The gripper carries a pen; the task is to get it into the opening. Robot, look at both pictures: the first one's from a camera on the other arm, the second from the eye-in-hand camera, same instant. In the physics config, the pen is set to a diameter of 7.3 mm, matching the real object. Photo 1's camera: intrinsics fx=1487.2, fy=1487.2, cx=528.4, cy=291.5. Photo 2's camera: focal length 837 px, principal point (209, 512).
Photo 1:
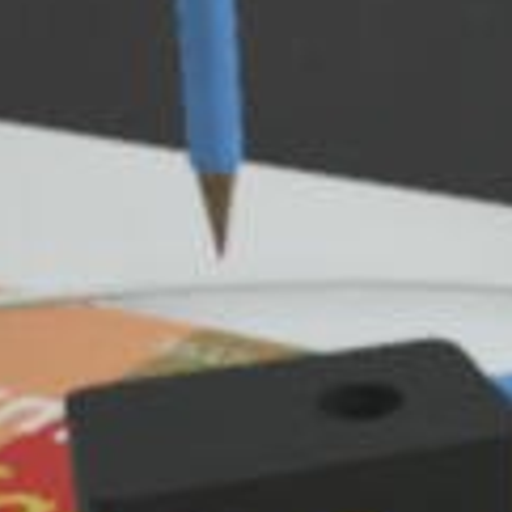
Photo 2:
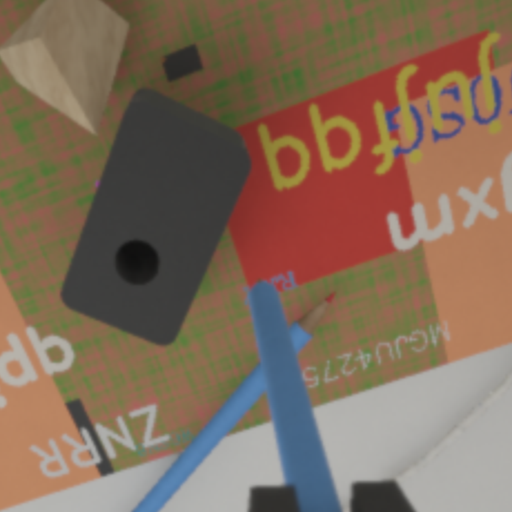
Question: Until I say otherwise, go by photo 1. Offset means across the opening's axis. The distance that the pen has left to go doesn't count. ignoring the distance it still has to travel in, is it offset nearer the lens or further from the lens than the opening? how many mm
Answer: further from the lens, 26 mm
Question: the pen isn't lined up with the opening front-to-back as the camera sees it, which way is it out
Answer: back, away from the camera
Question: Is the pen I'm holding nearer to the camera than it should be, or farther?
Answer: It's farther than it should be.
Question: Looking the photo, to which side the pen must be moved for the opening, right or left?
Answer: Right
